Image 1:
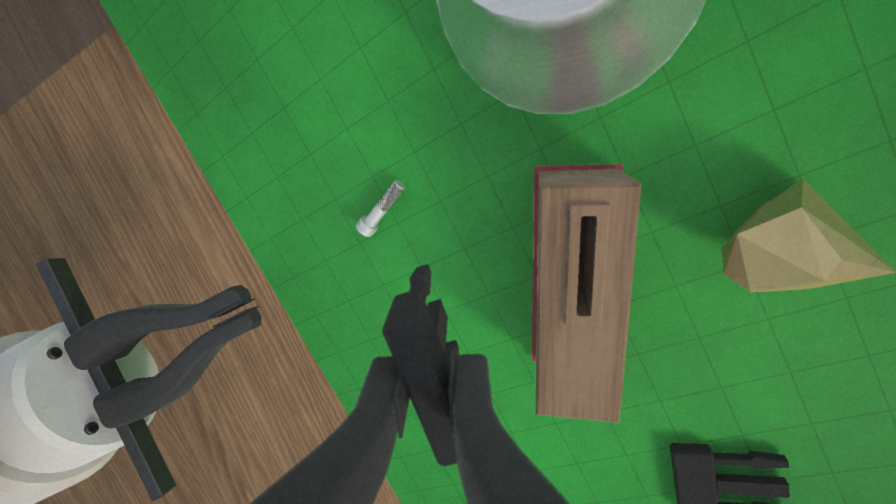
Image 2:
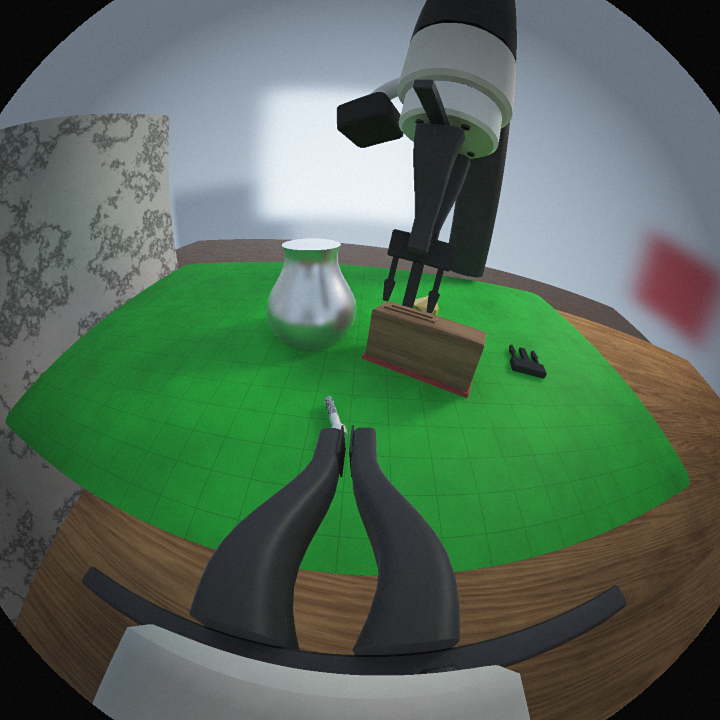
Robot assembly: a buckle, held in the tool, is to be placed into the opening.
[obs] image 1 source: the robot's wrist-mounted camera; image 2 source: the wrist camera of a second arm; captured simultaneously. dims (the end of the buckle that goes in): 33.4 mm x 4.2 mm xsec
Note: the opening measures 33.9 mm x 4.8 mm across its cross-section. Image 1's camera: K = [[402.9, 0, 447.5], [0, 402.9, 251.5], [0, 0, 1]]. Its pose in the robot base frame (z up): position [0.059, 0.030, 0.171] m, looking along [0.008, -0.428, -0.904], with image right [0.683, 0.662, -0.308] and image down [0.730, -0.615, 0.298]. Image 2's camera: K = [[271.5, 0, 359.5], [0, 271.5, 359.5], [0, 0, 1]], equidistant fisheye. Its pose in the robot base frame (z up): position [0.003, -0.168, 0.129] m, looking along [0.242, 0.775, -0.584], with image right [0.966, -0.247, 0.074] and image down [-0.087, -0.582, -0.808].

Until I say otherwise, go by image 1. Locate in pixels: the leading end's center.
(438, 309)

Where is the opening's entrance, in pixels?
(586, 268)

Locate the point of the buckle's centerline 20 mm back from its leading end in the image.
(433, 343)

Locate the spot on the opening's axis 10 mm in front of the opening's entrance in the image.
(590, 279)

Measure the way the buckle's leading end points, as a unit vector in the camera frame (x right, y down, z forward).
[0.03, -0.31, 0.95]

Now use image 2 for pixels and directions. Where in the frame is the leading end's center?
(407, 306)

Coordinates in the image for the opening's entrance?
(411, 311)

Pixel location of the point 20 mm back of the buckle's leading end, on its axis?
(415, 273)

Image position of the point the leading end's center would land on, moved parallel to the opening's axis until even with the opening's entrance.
(401, 333)

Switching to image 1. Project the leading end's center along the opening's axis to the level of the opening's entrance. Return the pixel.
(449, 287)

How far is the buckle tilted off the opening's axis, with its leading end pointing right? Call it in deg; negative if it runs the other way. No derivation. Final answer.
-10.3

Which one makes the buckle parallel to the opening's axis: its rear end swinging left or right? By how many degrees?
10.3° left

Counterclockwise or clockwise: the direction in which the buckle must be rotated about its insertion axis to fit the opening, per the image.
clockwise

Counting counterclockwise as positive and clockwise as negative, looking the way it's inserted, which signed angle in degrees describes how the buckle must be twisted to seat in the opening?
-15.3°

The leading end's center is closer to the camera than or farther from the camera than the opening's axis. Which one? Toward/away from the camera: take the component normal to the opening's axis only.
Farther

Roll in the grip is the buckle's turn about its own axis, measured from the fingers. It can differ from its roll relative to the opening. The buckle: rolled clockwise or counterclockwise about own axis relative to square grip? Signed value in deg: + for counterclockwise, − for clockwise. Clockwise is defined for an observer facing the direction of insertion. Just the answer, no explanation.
+15.3

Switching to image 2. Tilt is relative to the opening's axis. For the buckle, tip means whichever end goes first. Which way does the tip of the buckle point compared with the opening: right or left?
Left

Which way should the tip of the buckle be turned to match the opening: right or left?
Right
